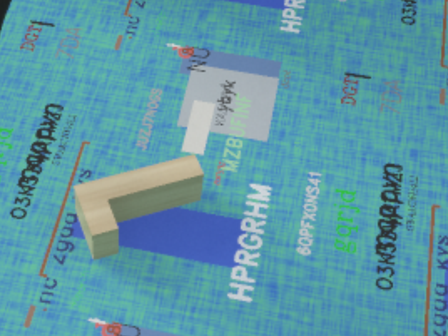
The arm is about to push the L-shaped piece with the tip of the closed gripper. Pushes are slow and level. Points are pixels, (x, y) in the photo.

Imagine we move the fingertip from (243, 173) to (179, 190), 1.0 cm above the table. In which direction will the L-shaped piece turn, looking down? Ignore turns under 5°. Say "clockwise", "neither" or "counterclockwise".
neither
